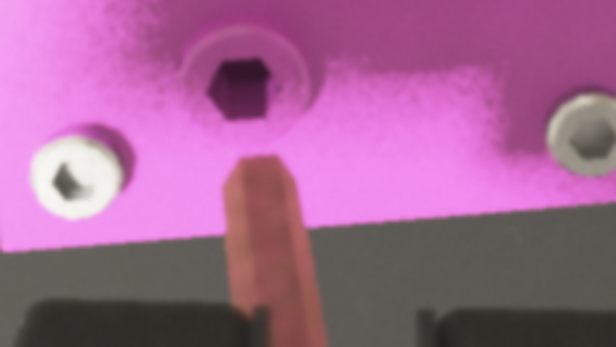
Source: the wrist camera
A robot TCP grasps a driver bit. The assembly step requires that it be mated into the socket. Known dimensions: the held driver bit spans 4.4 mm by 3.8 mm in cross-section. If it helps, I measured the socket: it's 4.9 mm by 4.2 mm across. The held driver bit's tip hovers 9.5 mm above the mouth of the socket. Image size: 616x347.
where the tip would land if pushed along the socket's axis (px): (260, 98)
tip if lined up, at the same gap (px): (239, 171)
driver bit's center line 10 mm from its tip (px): (276, 304)
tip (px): (258, 180)
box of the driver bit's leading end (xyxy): [221, 150, 295, 209]
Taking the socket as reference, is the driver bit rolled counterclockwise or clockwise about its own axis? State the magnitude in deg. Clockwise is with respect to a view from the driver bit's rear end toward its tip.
clockwise, 4 deg
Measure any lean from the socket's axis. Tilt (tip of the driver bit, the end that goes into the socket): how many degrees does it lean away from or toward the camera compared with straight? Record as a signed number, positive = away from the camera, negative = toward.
-6°
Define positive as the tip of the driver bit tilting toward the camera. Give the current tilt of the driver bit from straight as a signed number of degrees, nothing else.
6
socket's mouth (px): (243, 90)
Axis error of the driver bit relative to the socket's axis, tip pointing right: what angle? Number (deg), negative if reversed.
-6
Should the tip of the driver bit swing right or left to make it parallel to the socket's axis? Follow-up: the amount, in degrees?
right, 6 deg
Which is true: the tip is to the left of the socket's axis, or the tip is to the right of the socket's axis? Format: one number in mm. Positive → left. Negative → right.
-1.1
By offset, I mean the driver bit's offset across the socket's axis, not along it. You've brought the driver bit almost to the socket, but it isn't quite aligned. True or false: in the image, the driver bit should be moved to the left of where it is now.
True
